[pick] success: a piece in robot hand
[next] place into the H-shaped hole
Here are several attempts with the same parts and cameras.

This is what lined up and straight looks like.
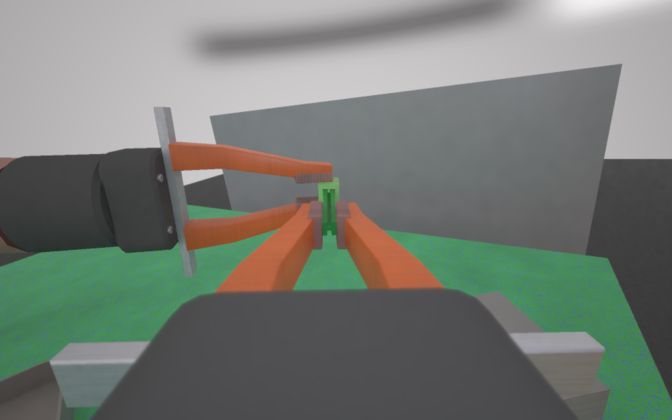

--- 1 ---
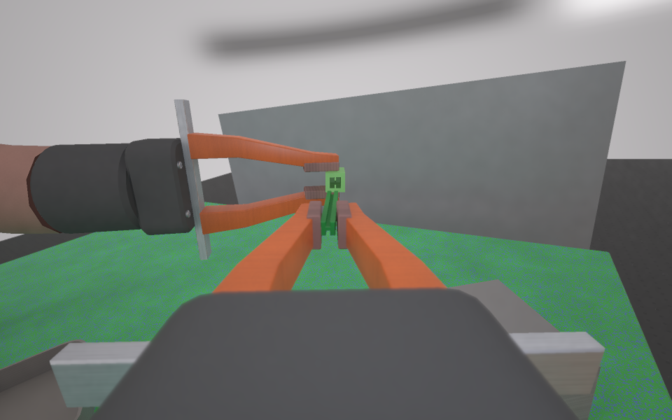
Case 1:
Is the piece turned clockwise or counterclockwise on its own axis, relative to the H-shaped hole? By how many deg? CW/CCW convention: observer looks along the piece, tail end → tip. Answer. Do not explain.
0 deg

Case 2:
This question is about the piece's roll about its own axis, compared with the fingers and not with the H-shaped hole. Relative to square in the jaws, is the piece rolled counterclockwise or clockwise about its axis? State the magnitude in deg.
0 deg

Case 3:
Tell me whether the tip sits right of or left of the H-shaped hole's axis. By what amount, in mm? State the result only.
1.7 mm left

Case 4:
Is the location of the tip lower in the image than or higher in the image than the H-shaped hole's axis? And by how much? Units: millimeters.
4.9 mm lower

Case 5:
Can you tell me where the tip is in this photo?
[332, 195]

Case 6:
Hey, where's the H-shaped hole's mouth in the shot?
[335, 182]

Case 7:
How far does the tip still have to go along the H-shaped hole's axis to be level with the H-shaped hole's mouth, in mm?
Hard to tell when looking along the axis: about 8 to 30 mm. A side view would help.
